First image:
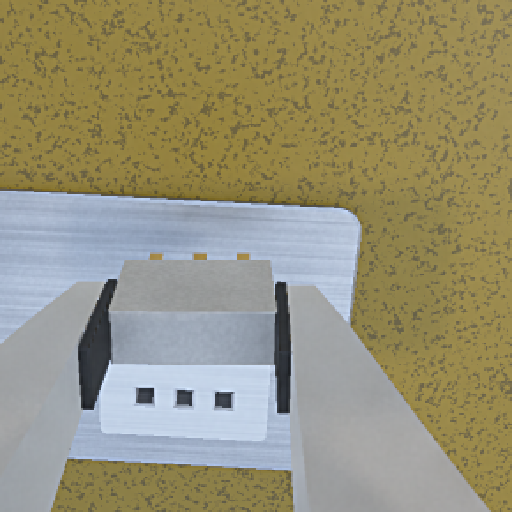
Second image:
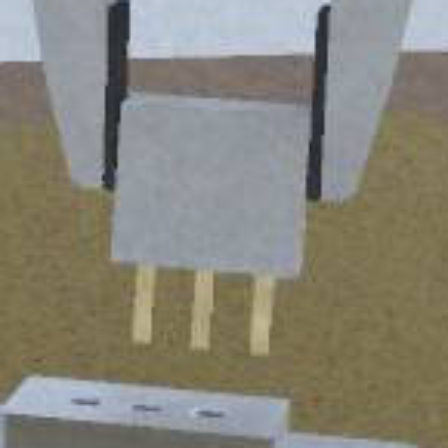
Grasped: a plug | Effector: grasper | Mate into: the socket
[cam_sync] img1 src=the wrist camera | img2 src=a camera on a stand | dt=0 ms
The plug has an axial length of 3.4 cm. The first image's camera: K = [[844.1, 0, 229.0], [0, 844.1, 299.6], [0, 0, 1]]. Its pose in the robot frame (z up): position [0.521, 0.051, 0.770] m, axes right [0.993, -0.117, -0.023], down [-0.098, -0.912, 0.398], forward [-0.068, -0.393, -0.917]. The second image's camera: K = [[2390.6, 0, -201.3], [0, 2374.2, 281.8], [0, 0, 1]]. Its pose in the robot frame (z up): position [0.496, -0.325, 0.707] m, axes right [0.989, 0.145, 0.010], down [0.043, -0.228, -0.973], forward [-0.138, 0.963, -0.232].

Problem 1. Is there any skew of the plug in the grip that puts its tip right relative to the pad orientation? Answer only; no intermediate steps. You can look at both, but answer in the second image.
No
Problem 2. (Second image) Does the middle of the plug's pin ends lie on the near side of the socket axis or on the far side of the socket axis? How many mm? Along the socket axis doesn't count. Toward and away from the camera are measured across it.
Far side, 29.8 mm
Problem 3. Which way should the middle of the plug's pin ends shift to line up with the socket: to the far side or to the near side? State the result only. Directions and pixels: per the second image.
Near side
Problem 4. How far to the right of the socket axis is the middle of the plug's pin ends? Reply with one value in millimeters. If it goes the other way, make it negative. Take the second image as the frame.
+6.6
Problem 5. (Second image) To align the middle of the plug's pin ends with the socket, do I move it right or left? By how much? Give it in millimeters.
Left, 6.6 mm
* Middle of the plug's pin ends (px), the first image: (200, 259)
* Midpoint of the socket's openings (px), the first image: (184, 399)
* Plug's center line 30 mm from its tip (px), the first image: (194, 328)
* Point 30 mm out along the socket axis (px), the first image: (171, 488)
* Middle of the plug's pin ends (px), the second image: (200, 346)
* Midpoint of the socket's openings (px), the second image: (146, 405)
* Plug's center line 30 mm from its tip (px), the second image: (216, 132)
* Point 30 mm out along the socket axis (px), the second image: (156, 173)
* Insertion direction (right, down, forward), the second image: [-0.01, 0.97, 0.23]
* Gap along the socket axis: 0.4 mm
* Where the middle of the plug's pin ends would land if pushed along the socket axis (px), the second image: (200, 348)
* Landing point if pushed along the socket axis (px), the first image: (200, 258)
